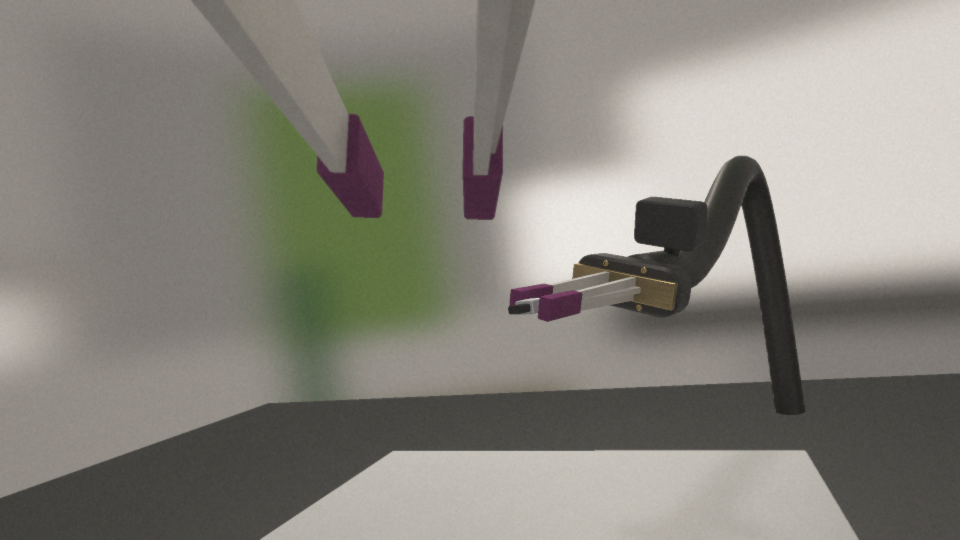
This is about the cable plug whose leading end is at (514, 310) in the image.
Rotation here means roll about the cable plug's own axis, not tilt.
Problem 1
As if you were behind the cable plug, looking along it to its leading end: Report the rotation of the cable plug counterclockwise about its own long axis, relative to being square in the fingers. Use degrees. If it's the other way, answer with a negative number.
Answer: -16.1
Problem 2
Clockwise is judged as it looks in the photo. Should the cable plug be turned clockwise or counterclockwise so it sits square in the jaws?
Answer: clockwise
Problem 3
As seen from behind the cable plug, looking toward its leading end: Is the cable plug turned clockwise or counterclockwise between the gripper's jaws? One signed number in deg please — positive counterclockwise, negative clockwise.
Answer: -16.1
